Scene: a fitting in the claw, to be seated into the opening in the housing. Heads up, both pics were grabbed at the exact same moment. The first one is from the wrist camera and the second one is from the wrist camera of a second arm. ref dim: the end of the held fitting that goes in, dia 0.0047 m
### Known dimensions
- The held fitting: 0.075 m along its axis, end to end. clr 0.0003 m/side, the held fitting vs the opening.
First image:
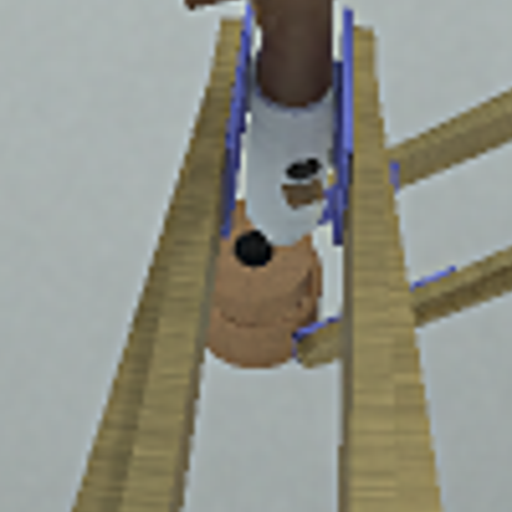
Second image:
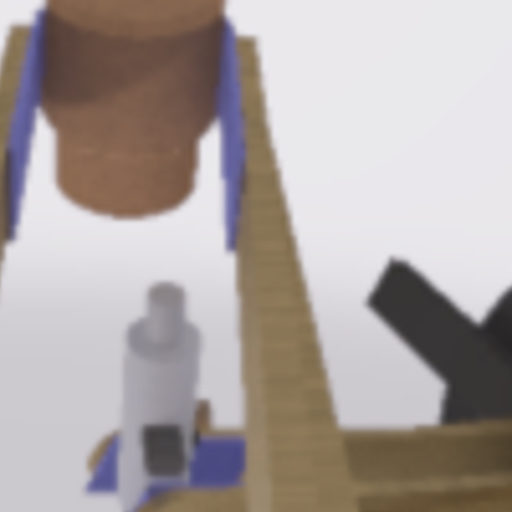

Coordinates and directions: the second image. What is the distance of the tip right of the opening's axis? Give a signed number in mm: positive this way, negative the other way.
5
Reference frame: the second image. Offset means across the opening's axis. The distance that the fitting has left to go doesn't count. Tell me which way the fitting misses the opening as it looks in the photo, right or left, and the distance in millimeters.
Right, 5 millimeters
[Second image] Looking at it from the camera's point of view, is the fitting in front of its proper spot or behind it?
front
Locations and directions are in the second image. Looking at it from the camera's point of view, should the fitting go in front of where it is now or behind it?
behind
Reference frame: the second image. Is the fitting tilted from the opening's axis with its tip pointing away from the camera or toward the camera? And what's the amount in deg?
1.4° away
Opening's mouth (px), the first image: [254, 249]
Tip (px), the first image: [282, 230]
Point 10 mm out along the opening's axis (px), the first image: [253, 216]
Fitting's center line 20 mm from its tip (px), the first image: [288, 150]
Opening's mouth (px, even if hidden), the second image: [125, 177]
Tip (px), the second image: [166, 293]
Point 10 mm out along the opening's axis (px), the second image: [121, 248]
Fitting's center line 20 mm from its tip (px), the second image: [158, 415]
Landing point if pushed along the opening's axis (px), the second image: [175, 189]
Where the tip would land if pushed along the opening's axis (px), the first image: [282, 278]
